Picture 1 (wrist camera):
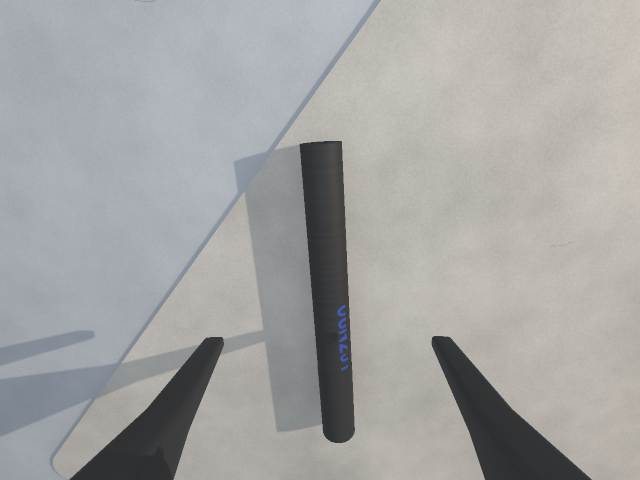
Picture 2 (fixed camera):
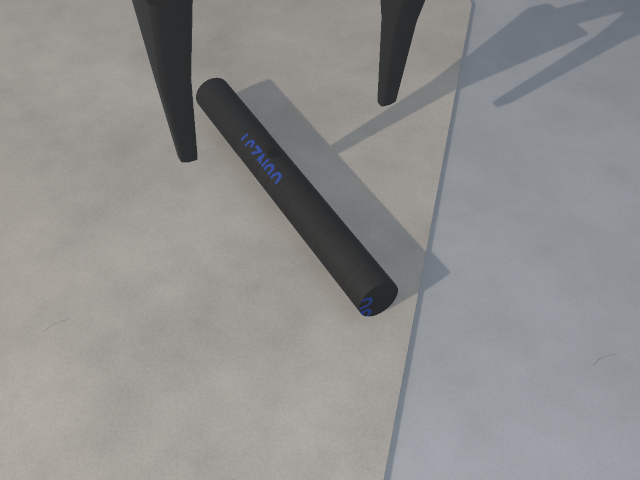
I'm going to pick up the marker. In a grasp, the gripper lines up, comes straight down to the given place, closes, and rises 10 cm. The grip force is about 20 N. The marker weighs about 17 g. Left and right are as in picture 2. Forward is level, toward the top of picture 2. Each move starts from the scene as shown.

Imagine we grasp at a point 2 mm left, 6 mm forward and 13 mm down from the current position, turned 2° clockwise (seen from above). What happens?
The fingers miss it, and close on air.

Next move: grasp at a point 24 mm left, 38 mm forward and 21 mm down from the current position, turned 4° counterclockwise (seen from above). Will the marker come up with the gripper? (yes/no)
no

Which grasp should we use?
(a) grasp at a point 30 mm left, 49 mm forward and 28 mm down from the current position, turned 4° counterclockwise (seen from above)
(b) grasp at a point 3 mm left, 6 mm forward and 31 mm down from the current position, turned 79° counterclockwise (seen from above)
(a)

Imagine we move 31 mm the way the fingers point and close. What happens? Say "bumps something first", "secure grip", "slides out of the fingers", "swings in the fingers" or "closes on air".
secure grip

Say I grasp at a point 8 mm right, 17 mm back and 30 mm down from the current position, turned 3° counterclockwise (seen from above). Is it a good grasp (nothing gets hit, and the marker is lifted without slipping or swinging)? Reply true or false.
true

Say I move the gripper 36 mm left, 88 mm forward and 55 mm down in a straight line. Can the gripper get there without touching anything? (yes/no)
no
